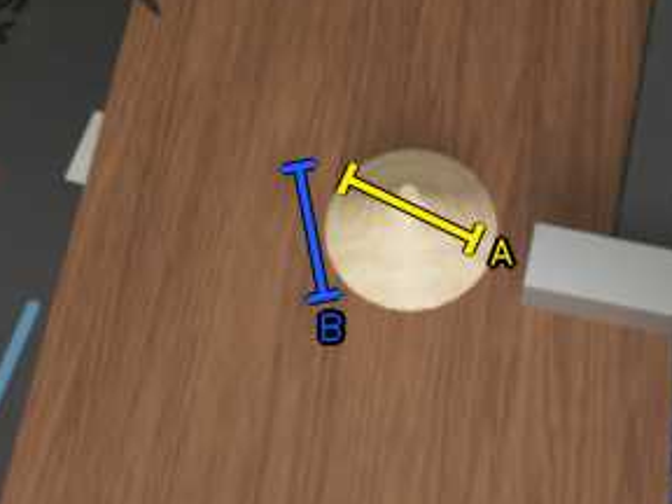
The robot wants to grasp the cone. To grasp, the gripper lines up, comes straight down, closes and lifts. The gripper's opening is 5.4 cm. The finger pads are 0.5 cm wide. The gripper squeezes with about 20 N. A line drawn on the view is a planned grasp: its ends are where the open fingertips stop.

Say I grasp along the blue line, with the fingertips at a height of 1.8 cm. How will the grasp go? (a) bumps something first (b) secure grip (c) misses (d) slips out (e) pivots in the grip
c
